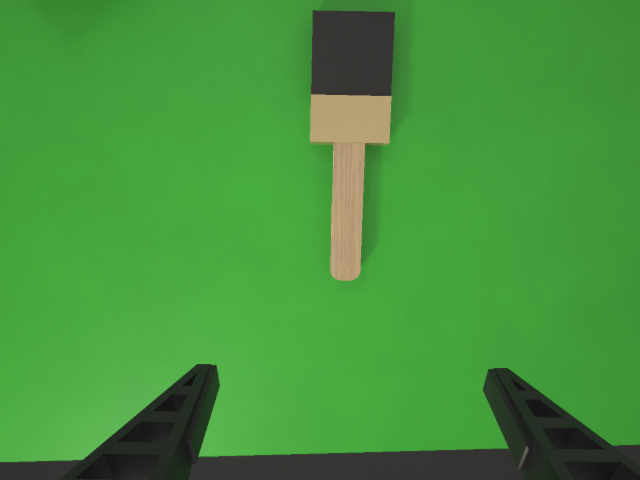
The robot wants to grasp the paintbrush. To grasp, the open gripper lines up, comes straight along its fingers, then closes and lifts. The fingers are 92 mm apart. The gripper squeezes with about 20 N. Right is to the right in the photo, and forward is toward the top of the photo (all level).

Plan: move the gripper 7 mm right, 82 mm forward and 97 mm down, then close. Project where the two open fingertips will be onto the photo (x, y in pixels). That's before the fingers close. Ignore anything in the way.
(272, 157) and (434, 158)

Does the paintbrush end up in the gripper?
No
